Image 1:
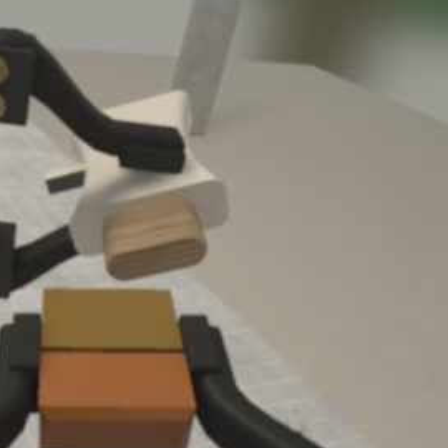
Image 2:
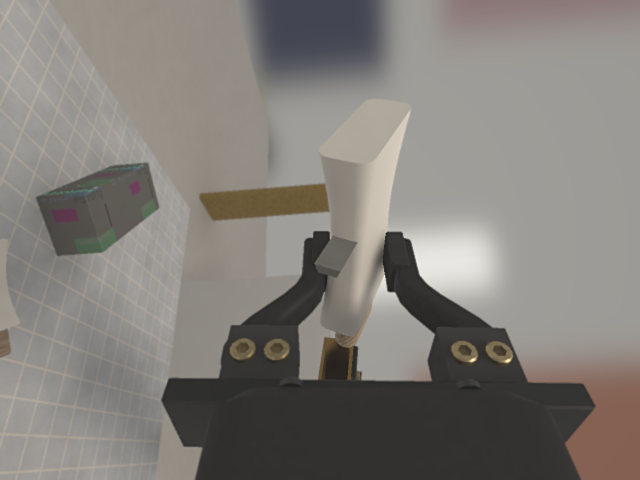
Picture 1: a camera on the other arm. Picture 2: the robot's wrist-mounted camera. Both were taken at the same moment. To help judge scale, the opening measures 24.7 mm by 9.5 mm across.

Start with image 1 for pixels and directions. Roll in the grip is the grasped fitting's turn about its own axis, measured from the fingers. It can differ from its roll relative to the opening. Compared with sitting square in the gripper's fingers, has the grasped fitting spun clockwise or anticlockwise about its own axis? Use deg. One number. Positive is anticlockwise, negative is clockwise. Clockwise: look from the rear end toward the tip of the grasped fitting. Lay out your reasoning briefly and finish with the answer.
Across its tip, its midline runs from [108, 270] to [205, 249]
Square in the fingers, that would run from [108, 254] to [203, 265]
So it's rolled about 23° clockwise
Final answer: -23
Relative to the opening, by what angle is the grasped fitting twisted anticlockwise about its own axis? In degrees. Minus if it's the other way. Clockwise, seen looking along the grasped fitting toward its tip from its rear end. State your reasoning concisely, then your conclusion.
Across its tip, its midline runs from [108, 270] to [205, 249]
Matched to the opening, that would run from [107, 259] to [205, 260]
So it's rolled about 16° clockwise
Final answer: -16
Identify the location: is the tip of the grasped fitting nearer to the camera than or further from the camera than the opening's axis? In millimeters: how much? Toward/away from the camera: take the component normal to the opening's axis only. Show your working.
Image 1: tip at [156, 260], opening at [105, 310]
Image 2: tip at [353, 323], opening at [335, 368]
Let g be the gap along the axis, d the offset away from image 1's camera, and s the offset to the right in image 1
s ≈ 12.8 mm
In image 1 it looks 10.5 mm out along the axis: 0.61 g - 0.79 d + 0.06 s = 10.5
In image 2 it looks 6.2 mm across the axis (right is positive): -0.97 d + 0.26 s = 6.2
Solving: g = 12.1 mm, d = -3.0 mm
Final answer: nearer, 3.0 mm
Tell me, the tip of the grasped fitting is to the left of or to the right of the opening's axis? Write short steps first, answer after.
Tip at [156, 260], opening at [105, 310]
Gap along the axis ≈ 12.1 mm
Pushed straight in, it lands at [162, 291]
Its miss has a component of 59.5 px to the right
Scale that way ≈ 4.66 px/mm
Offset = 59.5 / 4.66 = 12.8 mm
Final answer: right
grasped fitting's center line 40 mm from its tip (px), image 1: [140, 179]
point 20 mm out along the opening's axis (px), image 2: [336, 334]
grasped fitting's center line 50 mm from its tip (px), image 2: [362, 215]
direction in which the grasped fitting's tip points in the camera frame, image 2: [0.00, 0.78, 0.63]
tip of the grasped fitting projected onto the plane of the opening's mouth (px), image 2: [352, 343]
